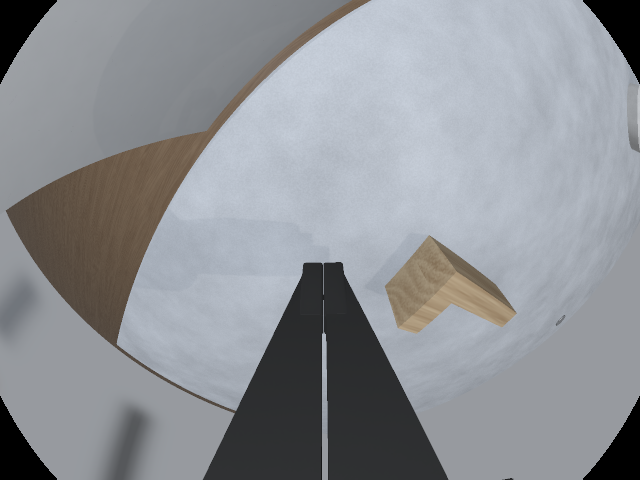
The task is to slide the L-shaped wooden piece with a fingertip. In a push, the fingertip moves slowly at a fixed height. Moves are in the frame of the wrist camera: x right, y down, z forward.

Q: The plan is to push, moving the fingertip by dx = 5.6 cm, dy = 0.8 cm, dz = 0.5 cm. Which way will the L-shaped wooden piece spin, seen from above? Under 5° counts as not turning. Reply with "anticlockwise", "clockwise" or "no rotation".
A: no rotation
